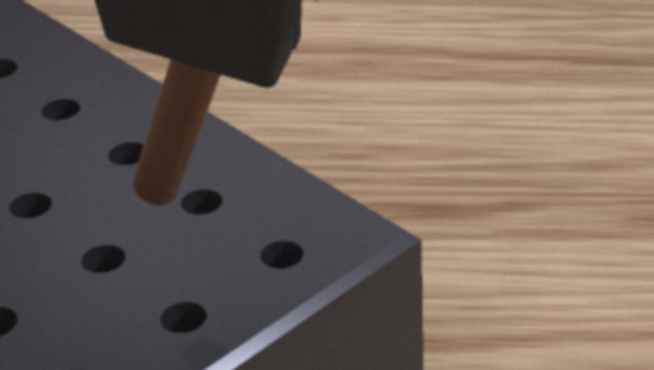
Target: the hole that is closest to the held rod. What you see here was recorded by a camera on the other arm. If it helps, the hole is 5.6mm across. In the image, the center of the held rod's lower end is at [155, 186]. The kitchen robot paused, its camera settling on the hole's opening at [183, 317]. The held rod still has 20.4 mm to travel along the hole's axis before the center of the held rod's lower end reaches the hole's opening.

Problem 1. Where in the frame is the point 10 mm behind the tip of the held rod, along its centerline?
[174, 131]
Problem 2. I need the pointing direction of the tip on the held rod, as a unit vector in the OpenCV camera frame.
[-0.41, 0.40, 0.82]
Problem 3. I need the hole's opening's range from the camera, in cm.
14.5 cm
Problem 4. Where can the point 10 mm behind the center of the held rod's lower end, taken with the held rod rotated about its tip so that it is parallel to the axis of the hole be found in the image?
[137, 106]
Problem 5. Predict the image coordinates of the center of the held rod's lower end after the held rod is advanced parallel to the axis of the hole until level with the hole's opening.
[186, 323]
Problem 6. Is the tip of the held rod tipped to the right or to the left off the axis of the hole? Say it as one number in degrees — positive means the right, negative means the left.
-17
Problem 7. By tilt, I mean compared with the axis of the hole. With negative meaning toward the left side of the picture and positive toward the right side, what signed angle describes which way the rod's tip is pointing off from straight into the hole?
-17°
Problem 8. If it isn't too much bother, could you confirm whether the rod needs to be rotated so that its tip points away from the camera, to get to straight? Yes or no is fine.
No
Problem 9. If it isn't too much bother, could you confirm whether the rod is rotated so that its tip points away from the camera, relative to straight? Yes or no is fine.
Yes
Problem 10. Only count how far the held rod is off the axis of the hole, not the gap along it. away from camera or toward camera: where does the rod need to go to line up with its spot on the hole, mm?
away from camera, 1.1 mm
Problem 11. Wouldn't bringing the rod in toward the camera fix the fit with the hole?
No
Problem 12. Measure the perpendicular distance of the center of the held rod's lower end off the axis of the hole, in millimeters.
1.1
